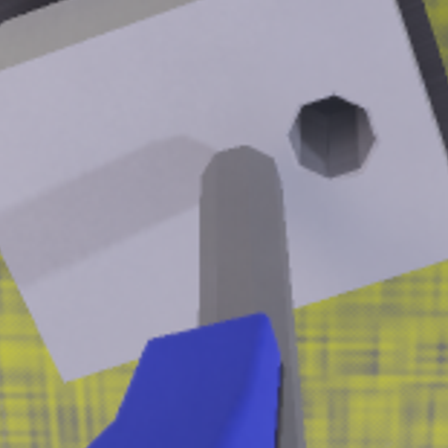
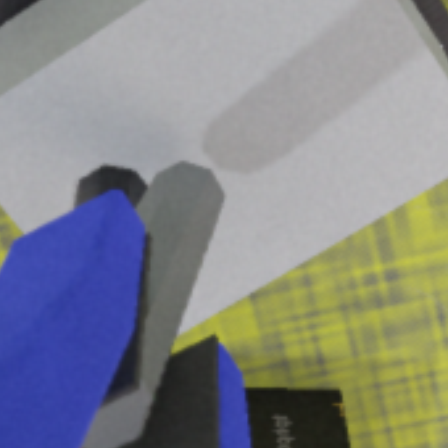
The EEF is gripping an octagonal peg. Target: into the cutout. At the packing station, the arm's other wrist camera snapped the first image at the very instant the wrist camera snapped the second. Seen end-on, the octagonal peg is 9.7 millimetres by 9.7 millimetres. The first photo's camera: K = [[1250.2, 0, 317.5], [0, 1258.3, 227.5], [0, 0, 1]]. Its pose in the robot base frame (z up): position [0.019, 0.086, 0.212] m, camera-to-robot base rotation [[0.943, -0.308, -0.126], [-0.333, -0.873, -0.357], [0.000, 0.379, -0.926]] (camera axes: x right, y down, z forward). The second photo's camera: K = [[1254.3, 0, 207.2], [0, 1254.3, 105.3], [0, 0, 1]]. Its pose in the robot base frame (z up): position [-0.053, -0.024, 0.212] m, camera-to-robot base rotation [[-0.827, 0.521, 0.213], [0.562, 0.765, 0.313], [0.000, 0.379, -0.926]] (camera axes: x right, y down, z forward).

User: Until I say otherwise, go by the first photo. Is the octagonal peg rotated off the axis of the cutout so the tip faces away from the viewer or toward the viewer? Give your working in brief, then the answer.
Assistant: If it were straight, the octagonal peg would be seen about 20° from end-on
It's seen about 31° from end-on
Its tail end leans 31 - 20 = 11° away from the viewer, so its tip points toward the viewer
Final answer: Toward

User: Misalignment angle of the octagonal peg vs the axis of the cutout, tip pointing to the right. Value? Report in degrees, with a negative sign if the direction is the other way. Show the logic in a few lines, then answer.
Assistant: Tip at x=241, y=179
20 mm back along its center line: x=244, y=269
If it were straight, that would be at x=231, y=239
The difference has a component of 15.0 px to the right
At about 8.73 px/mm, that's 15.0 / 8.73 = 1.7 mm
Its tail end leans asin(1.7 / 20) = 5° that way, so its tip points to the left
Final answer: -5

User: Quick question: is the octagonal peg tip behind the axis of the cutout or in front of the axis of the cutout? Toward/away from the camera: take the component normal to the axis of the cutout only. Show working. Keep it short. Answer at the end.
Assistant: The first photo: tip at x=241, y=179, cutout at x=331, y=138
The second photo: tip at x=187, y=197, cutout at x=113, y=203
Let g be the gap along the axis, d the offset away from the first photo's camera, and s the offset to the right in the first photo
s ≈ -11.5 mm
In the first photo it looks 4.8 mm out along the axis: 0.31 g + 0.94 d + 0.1 s = 4.8
In the second photo it looks -2.2 mm out along the axis: 0.45 g - 0.84 d + 0.3 s = -2.2
Solving: g = 9.0 mm, d = 3.4 mm
Final answer: Behind
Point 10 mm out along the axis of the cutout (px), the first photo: x=332, y=163
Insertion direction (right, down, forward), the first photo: [0.00, -0.38, 0.93]
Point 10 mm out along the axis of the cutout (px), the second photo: x=108, y=236
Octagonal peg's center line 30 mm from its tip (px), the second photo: x=151, y=275
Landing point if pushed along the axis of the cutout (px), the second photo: x=188, y=168
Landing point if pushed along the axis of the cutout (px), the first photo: x=245, y=156
